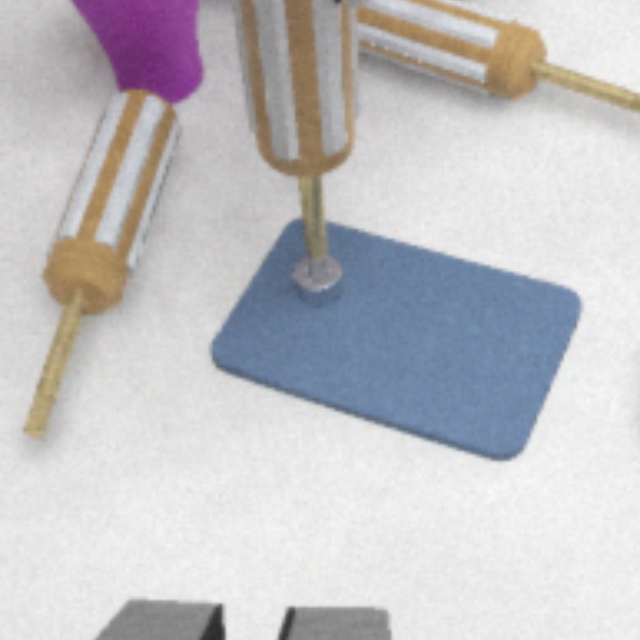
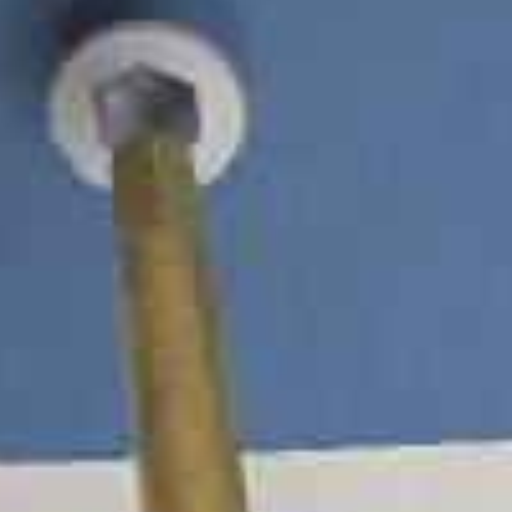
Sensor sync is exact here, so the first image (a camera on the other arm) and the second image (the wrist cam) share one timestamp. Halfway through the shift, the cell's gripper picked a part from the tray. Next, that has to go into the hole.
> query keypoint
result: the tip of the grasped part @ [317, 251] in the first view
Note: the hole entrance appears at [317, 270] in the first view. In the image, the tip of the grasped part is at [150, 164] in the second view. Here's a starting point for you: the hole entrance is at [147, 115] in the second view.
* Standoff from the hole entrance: 6.7 mm
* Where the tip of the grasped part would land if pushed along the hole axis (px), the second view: [156, 106]
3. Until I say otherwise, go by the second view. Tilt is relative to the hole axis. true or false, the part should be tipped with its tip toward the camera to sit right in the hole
false
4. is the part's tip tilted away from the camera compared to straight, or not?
no
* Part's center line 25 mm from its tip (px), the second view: [186, 443]
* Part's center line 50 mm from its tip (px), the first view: [304, 121]
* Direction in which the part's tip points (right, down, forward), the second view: [-0.12, -0.69, 0.72]
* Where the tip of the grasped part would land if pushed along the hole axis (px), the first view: [320, 269]
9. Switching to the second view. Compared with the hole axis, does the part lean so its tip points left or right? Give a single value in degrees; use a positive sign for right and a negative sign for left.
-8
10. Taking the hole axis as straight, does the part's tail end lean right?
Yes
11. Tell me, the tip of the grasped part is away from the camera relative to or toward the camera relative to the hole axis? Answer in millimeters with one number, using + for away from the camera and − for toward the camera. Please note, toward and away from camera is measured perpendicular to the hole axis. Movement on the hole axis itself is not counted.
-0.7
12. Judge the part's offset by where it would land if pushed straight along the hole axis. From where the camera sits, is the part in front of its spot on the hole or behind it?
in front
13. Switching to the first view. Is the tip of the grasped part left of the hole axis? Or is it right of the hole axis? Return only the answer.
Right
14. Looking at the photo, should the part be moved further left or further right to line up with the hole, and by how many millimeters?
Further left, 0.8 mm
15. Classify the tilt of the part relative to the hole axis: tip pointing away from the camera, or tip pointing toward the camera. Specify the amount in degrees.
Away, 8°
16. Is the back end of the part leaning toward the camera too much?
Yes
